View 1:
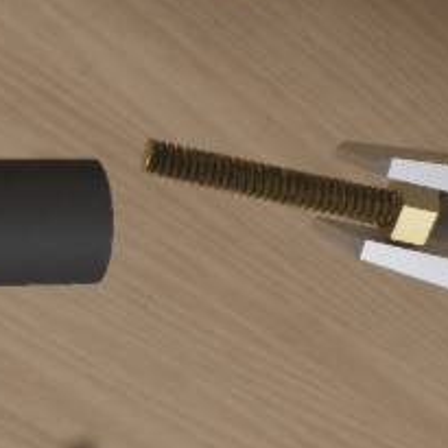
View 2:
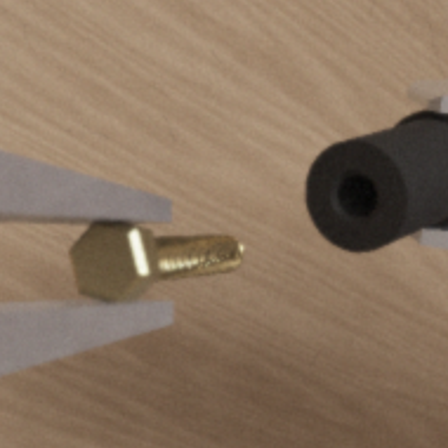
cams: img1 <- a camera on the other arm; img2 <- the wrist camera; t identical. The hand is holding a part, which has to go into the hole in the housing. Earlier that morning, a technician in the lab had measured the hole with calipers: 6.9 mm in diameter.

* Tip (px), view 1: (144, 155)
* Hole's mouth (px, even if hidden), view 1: (93, 221)
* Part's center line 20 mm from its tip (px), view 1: (273, 183)
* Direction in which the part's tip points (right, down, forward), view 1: [-0.97, -0.22, 0.05]
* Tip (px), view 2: (226, 253)
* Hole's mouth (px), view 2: (354, 196)
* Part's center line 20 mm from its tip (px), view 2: (177, 257)
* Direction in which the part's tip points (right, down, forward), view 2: [0.36, -0.01, 0.93]
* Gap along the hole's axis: 1.3 cm
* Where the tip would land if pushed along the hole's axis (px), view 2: (270, 237)
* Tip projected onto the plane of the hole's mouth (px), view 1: (63, 156)
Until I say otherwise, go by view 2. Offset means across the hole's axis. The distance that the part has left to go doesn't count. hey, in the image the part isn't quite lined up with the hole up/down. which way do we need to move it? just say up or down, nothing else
up
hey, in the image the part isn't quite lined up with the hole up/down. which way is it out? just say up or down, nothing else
down
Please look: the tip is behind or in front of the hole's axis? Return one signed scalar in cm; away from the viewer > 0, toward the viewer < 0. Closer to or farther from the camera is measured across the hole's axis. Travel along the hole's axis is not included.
1.7
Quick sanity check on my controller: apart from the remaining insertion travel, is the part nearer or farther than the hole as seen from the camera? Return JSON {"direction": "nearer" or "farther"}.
{"direction": "farther"}
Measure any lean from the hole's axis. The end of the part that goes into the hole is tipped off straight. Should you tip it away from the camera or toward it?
toward
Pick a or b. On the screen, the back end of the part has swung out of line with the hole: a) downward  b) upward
b
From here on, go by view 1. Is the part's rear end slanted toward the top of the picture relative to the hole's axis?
No
